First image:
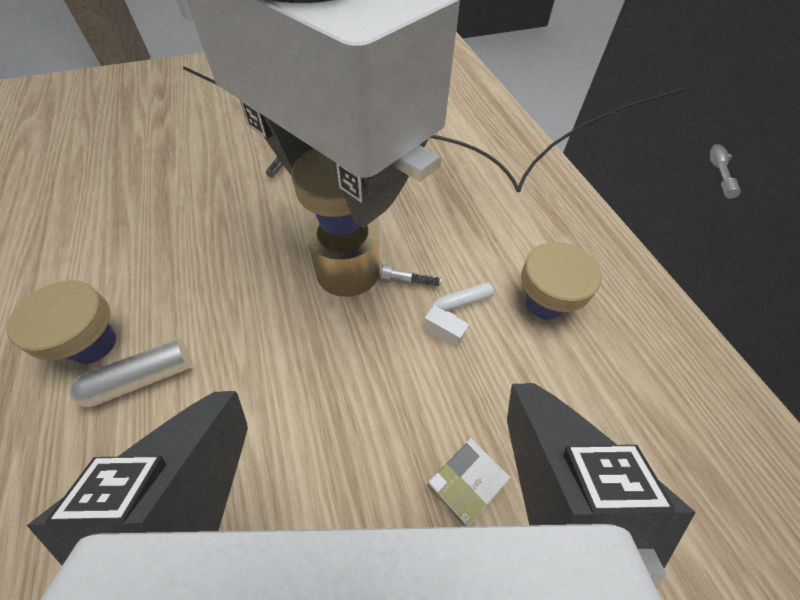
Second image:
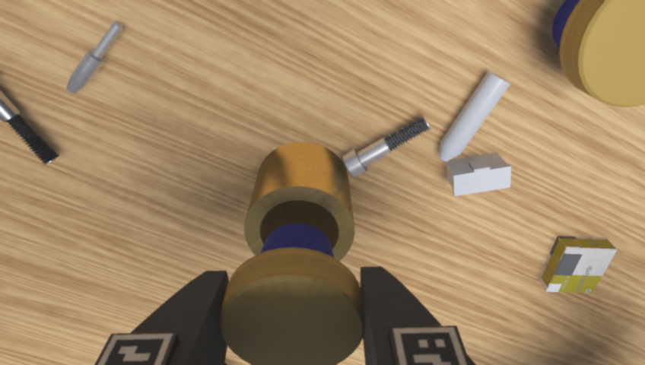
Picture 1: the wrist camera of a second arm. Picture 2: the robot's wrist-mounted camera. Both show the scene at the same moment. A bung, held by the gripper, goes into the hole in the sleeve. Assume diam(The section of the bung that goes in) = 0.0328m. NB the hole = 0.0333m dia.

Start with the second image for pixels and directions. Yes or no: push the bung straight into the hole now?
Yes. It's lined up and straight, so slide it straight in.
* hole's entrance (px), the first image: (342, 231)
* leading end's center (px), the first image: (340, 219)
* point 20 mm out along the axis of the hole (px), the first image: (339, 208)
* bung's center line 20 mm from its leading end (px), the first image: (337, 194)
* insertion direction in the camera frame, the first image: [-0.02, 0.56, 0.83]
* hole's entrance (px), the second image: (299, 233)
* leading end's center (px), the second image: (297, 250)
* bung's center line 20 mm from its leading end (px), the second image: (295, 287)
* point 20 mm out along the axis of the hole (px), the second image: (297, 266)
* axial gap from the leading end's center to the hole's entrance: 11 mm
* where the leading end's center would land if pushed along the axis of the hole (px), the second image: (299, 233)
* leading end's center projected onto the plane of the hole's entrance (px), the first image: (342, 231)
